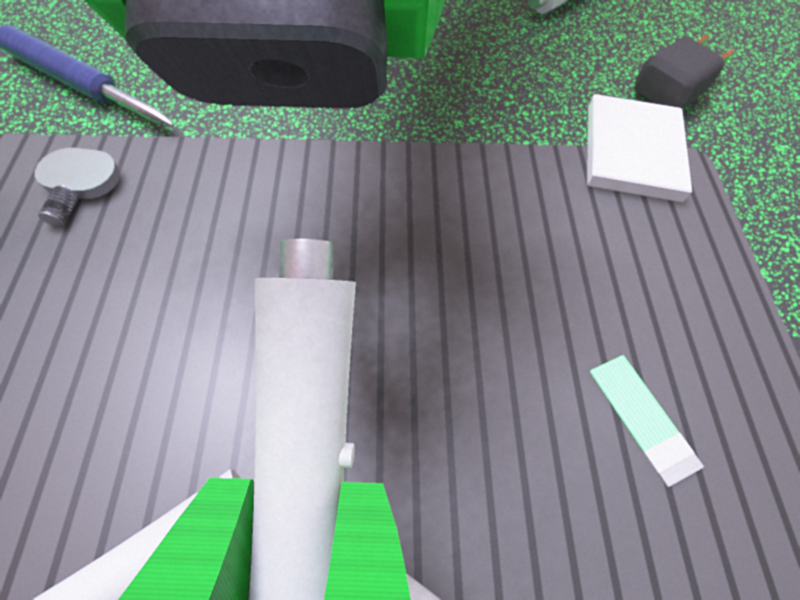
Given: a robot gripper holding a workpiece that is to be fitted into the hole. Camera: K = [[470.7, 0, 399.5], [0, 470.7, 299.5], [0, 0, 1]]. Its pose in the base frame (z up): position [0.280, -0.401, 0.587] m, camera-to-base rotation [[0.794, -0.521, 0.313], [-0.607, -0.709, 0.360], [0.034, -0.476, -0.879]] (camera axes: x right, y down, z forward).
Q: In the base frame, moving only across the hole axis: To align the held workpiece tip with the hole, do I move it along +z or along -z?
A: +z
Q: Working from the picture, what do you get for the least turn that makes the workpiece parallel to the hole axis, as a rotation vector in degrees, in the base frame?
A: [0, 0, 0]
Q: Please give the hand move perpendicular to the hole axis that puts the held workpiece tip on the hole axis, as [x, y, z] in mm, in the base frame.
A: [-3.9, 2.6, 0.8]
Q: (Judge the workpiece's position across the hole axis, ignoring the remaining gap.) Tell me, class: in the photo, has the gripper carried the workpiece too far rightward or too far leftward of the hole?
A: It has carried it too far rightward.
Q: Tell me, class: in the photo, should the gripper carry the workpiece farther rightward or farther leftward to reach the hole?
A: It should carry it farther leftward.
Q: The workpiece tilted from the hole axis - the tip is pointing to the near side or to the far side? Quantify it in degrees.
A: 0°
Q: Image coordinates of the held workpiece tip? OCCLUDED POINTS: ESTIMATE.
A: (307, 242)
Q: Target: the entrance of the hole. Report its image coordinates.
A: (279, 75)
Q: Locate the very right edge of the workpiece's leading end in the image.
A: (333, 243)
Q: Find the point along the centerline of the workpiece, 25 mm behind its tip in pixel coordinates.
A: (302, 413)
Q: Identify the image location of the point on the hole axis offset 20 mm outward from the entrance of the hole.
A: (274, 213)
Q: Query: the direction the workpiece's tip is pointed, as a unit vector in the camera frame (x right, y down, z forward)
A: [0.03, -1.00, 0.00]
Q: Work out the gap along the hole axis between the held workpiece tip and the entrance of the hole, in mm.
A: 23.8 mm
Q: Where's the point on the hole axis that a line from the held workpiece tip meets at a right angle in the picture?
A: (273, 240)
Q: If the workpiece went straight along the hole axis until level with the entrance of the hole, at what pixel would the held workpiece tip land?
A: (312, 79)
